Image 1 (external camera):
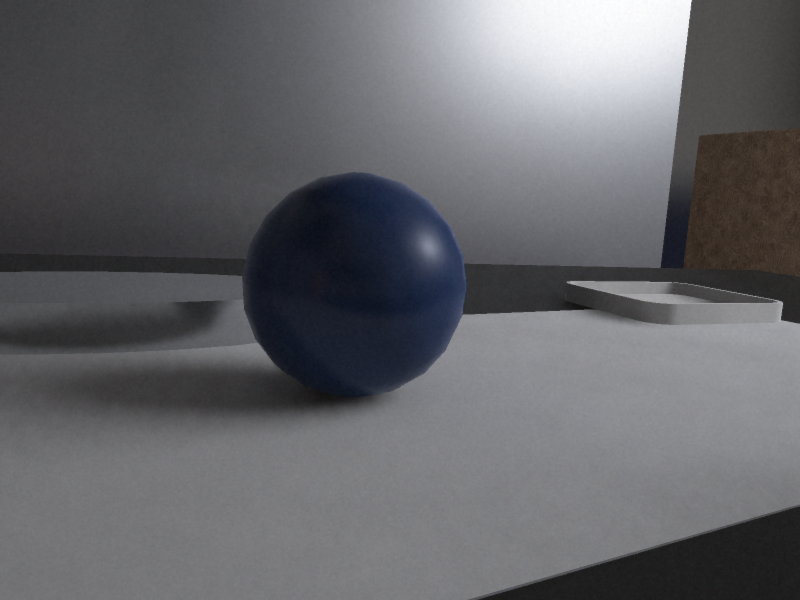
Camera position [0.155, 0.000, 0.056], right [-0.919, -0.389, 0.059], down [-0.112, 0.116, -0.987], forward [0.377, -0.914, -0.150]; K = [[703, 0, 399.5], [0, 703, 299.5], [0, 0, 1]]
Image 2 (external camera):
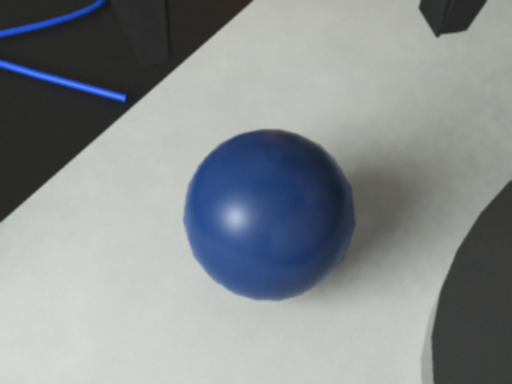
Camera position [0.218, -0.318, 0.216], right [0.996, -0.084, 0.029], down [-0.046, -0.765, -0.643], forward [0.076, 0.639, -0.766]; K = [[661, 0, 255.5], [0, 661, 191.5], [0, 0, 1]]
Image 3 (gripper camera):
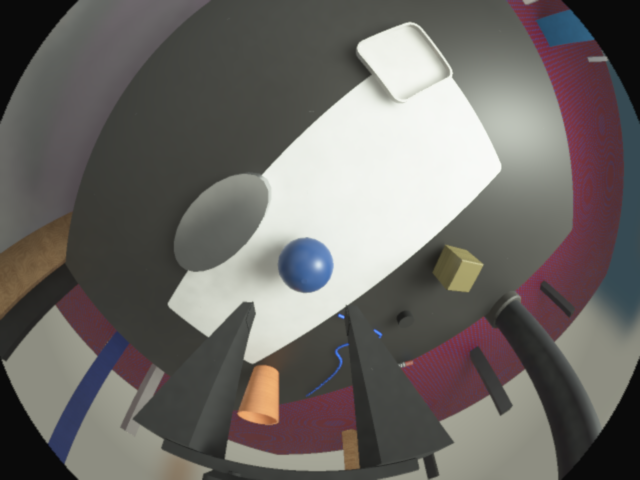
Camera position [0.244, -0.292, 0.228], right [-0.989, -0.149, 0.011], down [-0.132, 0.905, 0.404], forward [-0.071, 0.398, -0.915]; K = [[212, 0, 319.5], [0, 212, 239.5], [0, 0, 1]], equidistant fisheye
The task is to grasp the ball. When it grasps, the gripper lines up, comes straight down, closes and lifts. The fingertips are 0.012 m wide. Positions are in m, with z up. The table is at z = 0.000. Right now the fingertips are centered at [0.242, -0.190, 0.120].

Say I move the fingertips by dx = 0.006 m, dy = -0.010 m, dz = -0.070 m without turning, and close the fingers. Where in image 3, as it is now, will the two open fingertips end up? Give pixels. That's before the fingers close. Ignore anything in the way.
[266, 249] and [332, 251]

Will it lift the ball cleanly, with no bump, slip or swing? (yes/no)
no
